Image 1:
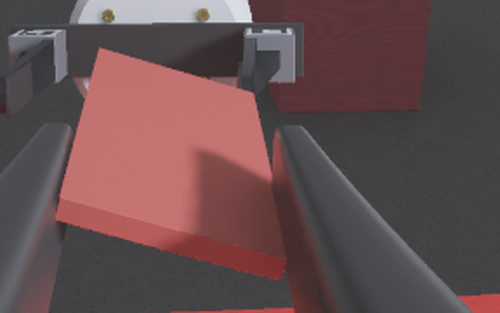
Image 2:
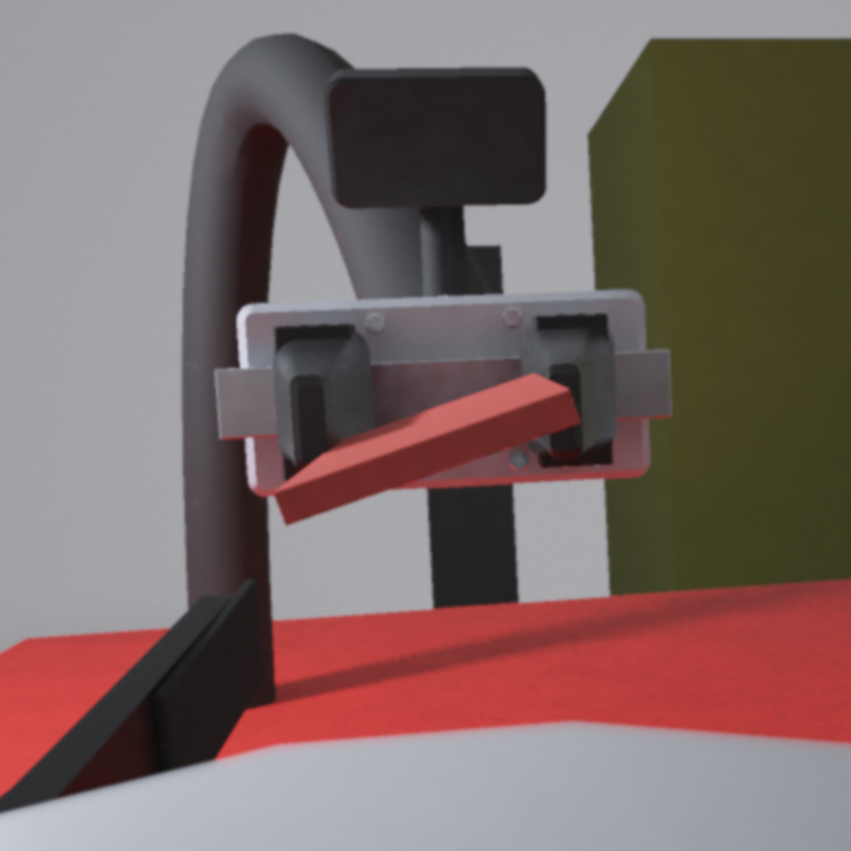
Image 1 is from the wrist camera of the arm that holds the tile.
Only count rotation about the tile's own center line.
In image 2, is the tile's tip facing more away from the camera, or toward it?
toward
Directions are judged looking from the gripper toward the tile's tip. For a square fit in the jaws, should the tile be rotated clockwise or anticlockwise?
anticlockwise
